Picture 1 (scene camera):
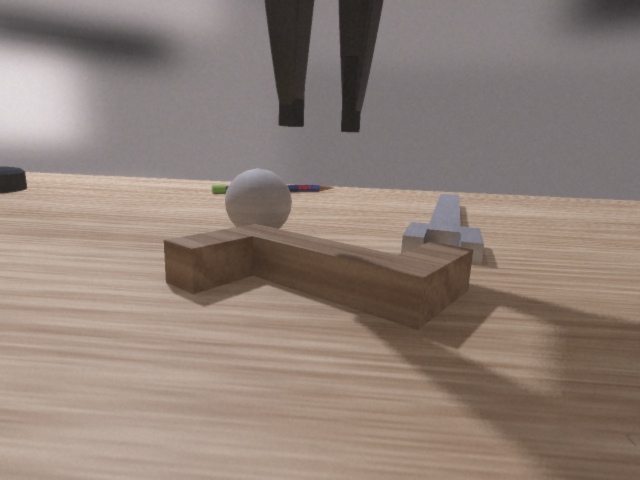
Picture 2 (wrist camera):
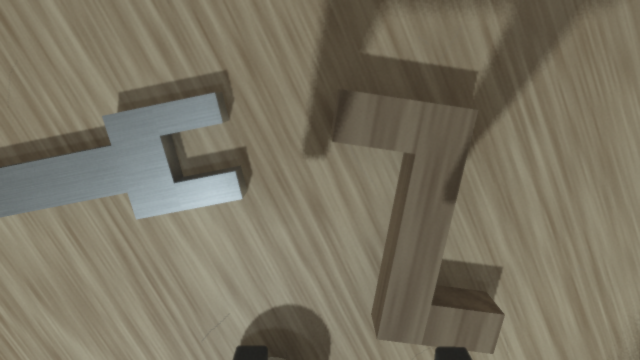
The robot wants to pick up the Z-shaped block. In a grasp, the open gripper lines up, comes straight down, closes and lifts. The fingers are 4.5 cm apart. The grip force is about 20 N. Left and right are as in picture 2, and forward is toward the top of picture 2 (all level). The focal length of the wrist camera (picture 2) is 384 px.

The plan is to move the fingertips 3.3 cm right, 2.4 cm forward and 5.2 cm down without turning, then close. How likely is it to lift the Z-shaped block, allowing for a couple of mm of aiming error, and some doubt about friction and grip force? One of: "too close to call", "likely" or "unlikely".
likely

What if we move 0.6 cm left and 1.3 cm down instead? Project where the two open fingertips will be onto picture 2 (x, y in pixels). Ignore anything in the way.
(255, 326) and (403, 327)

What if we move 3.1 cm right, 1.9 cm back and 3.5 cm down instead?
(365, 335) and (485, 336)
